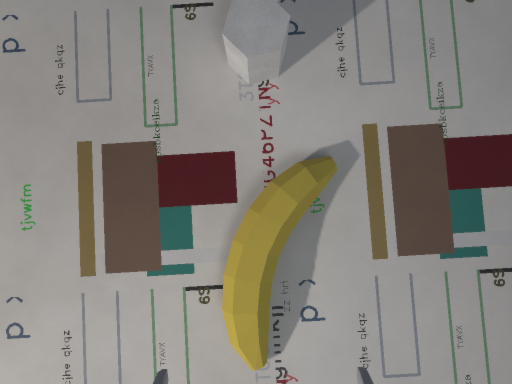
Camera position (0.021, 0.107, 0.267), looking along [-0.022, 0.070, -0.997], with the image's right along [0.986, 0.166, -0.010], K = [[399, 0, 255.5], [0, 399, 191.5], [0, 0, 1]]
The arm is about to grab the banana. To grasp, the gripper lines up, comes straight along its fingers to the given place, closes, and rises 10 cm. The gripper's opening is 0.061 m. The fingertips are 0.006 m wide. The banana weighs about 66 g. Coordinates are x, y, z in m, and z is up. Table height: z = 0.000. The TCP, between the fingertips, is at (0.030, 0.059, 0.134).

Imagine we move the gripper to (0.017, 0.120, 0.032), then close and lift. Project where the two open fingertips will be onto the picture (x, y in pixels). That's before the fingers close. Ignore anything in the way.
(205, 199) and (308, 197)

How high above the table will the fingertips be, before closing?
0.032 m

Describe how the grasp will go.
The fingers miss it, and close on air.
